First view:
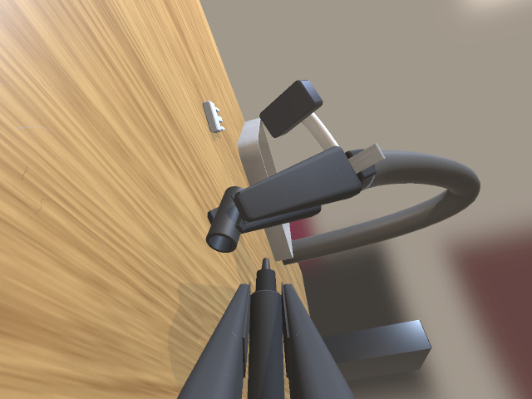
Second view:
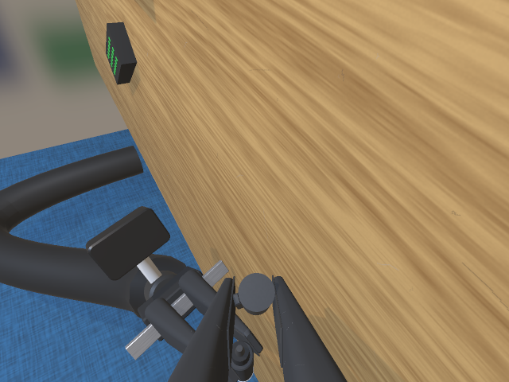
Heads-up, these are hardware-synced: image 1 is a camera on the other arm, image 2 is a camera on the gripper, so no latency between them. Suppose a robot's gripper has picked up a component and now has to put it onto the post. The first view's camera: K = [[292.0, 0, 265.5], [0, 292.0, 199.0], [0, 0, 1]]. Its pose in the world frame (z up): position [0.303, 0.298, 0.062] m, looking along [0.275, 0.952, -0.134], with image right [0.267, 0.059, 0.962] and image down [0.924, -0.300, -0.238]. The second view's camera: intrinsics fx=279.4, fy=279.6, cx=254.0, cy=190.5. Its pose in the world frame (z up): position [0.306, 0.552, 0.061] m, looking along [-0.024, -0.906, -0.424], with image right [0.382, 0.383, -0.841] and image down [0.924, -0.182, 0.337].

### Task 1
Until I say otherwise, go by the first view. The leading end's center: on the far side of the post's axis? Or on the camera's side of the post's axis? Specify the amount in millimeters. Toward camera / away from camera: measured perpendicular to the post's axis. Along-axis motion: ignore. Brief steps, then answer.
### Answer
Leading end at (220, 243), post at (266, 259)
Gap along the axis ≈ 3.5 mm
Pushed straight on, it lands at (220, 250)
Its miss has a component of 6.9 px towards the camera
Scale that way ≈ 1.0 px/mm
Offset = 6.9 / 1.0 = 6.9 mm
=> Camera's side, 6.9 mm
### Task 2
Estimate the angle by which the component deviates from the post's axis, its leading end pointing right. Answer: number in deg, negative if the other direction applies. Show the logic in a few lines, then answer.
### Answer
Leading end at (220, 243)
20 mm back along its center line: (232, 212)
If it were straight, that would be at (224, 207)
The difference has a component of 7.4 px right
At about 2.01 px/mm, that's 7.4 / 2.01 = 3.7 mm
Its rear end leans asin(3.7 / 20) = 11° that way, so its leading end points left
=> -11
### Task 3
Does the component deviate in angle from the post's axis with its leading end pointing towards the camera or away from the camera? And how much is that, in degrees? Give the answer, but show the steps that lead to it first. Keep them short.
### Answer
Leading end at (220, 243)
20 mm back along its center line: (232, 212)
If it were straight, that would be at (224, 207)
The difference has a component of 3.1 px away from the camera
At about 1.16 px/mm, that's 3.1 / 1.16 = 2.7 mm
Its rear end leans asin(2.7 / 20) = 8° that way, so its leading end points towards the camera
=> Towards, 8°
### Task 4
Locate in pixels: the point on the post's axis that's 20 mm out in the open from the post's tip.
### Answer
(266, 223)
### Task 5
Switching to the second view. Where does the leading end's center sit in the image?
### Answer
(256, 299)
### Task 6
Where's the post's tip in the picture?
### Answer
(239, 348)
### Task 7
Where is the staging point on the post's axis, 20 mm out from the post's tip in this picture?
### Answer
(237, 338)
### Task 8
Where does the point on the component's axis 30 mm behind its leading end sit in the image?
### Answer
(256, 292)
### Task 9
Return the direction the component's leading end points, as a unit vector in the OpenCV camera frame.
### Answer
[0.00, 0.44, 0.90]
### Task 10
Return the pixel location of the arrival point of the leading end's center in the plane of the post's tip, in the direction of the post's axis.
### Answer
(256, 301)
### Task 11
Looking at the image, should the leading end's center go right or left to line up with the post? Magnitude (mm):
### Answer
Left, 7.7 mm
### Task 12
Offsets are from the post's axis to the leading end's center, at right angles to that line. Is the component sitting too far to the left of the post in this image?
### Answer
No
